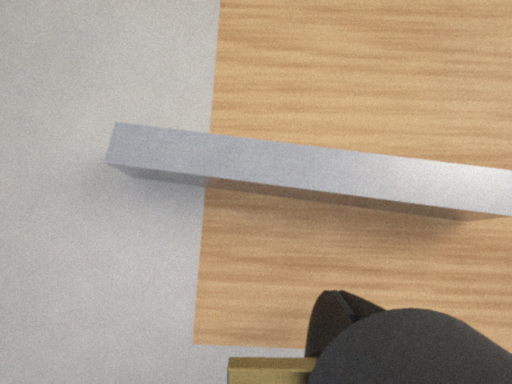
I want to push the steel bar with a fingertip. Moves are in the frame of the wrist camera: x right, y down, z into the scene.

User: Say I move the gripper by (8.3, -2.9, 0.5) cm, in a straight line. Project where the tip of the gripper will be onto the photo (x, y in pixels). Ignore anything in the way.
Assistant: (468, 245)

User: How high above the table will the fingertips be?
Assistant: 1.4 cm

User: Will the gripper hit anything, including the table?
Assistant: No
